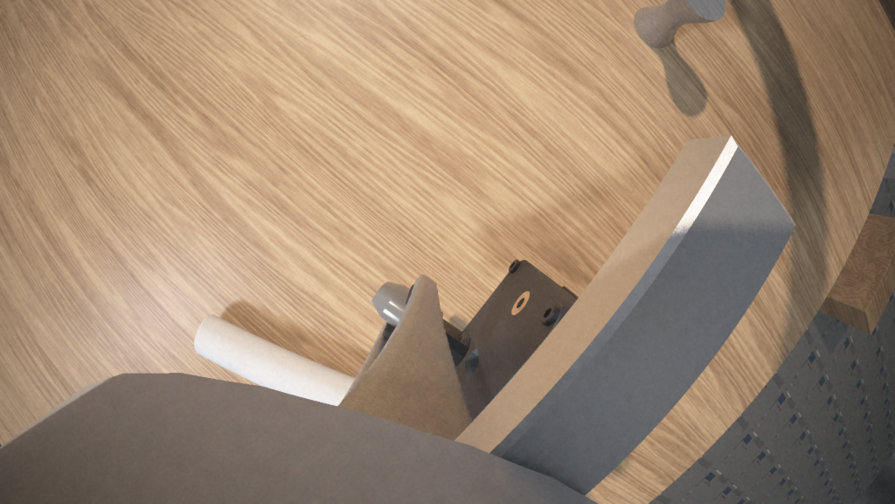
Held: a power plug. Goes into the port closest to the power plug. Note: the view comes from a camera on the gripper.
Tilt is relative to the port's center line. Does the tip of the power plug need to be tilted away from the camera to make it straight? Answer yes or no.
yes

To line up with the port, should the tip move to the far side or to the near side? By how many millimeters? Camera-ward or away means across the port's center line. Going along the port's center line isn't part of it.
0.0 mm

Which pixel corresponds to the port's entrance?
(471, 363)

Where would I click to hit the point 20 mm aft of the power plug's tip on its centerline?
(420, 320)

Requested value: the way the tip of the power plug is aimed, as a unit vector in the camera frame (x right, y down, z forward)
[0.82, 0.58, -0.02]

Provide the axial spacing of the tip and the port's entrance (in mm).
5.0

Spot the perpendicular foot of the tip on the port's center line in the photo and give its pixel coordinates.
(460, 356)
